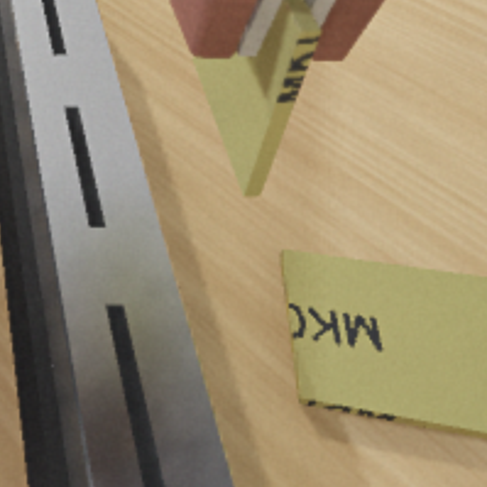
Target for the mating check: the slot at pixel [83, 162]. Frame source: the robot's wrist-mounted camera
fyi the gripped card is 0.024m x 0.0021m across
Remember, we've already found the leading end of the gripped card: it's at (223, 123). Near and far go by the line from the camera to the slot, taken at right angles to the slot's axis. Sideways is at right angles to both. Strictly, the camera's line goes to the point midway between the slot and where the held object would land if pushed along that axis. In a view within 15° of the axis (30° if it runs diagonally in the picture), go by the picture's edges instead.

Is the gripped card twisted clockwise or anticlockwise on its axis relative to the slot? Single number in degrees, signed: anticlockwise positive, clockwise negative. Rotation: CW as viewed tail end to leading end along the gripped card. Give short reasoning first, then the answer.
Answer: Across its leading end, its midline runs from (215, 124) to (231, 123)
Matched to the slot, that would run from (215, 124) to (231, 123)
So it's rolled about 0°
Answer: 0

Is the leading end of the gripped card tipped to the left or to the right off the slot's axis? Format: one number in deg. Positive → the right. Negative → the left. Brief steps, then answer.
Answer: Leading end at (223, 123)
10 mm back along its center line: (236, 78)
If it were straight, that would be at (242, 76)
The difference has a component of 5.4 px to the left
At about 8.34 px/mm, that's 5.4 / 8.34 = 0.6 mm
Its tail end leans asin(0.6 / 10) = 3° that way, so its leading end points to the right
Answer: 3
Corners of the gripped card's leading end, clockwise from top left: (192, 61), (206, 59), (260, 197), (243, 197)
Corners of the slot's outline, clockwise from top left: (63, 106), (78, 106), (106, 227), (89, 227)
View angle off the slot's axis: 37°
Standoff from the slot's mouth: 19.5 mm
